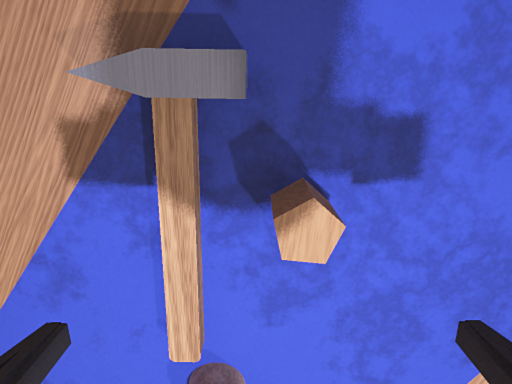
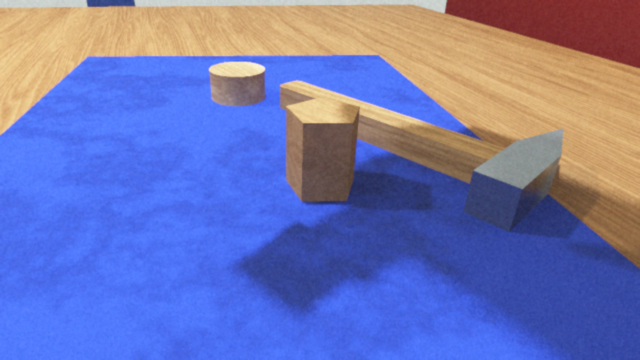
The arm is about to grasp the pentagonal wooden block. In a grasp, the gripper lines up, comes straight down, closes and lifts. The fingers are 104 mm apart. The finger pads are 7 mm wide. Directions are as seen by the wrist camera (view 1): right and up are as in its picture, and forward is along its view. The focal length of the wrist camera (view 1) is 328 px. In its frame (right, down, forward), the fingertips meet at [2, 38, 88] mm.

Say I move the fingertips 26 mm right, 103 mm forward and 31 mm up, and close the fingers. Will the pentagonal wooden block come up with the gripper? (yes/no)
yes
